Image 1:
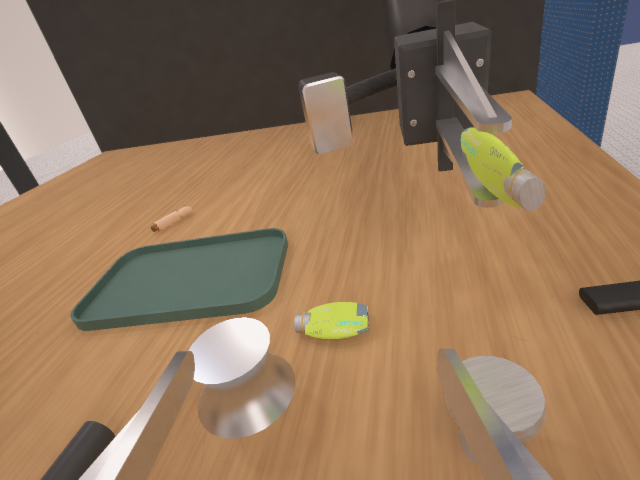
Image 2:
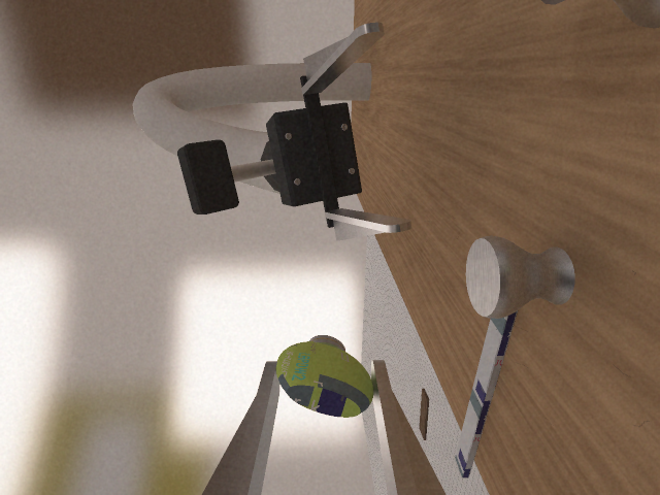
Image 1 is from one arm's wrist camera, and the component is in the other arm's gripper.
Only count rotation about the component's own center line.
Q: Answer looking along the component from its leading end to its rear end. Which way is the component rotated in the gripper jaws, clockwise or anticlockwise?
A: anticlockwise
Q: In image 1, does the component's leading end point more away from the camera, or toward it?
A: toward
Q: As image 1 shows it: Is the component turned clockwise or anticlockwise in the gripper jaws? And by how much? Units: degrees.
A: anticlockwise, 17°
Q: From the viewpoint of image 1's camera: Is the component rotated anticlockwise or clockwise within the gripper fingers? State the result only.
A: anticlockwise
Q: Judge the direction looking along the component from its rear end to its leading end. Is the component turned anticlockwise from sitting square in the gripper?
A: no
